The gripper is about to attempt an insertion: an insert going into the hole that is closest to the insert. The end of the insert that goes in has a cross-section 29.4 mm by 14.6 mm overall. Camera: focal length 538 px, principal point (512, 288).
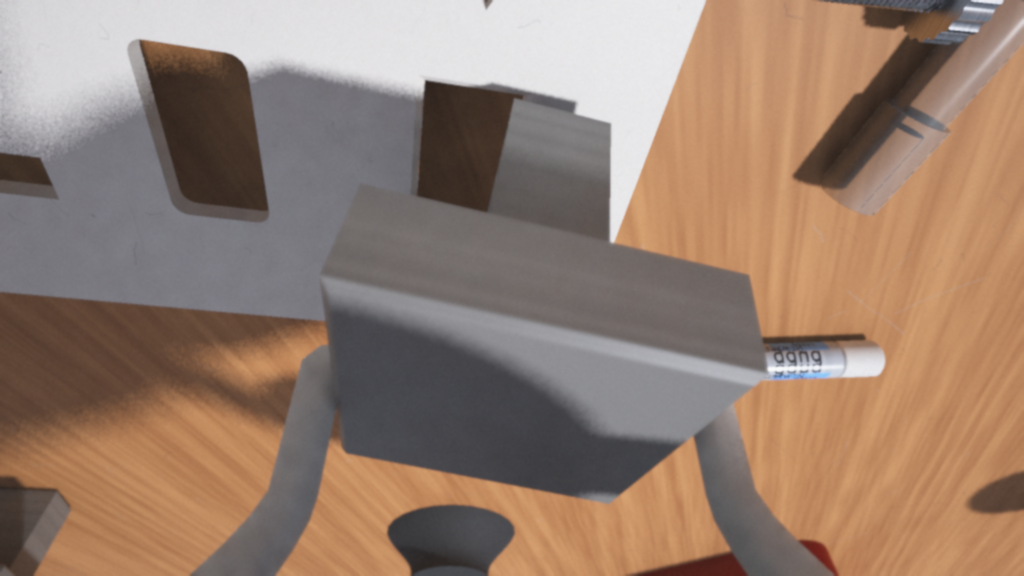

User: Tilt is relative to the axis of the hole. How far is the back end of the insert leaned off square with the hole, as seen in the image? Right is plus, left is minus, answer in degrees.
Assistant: -9°
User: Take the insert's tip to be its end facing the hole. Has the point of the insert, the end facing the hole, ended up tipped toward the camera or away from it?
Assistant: Toward the camera
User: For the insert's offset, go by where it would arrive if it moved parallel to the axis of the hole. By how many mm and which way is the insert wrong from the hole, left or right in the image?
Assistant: 12.8 mm right
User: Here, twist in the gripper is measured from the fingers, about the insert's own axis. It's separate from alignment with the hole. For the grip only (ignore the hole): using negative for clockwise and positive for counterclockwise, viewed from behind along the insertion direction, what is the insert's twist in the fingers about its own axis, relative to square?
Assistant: -12°
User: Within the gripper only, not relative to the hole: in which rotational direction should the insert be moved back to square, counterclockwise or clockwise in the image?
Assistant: Counterclockwise
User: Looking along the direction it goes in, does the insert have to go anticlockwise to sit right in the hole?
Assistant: Yes
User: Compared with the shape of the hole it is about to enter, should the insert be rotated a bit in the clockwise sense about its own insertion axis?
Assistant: No
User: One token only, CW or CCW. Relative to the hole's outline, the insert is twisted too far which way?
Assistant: CW
